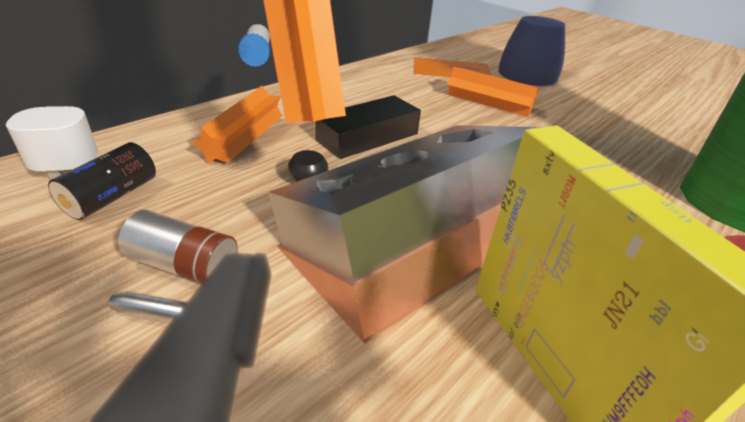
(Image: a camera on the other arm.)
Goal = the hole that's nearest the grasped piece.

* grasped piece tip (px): (316, 118)
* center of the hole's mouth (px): (334, 184)
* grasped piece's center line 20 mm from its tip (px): (309, 74)
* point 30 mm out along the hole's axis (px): (321, 126)
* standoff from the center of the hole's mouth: 34 mm
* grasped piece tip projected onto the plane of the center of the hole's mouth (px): (331, 186)

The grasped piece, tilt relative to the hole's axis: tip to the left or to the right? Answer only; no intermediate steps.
left

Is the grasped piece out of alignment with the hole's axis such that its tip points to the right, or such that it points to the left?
left

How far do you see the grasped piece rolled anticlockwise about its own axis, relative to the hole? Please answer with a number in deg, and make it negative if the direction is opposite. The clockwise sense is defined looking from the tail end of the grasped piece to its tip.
0

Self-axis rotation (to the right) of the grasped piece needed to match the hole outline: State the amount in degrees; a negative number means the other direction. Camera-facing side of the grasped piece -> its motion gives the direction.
0

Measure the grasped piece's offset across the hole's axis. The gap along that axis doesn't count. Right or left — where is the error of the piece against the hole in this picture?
Left

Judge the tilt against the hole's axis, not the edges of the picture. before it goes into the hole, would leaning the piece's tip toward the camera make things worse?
yes
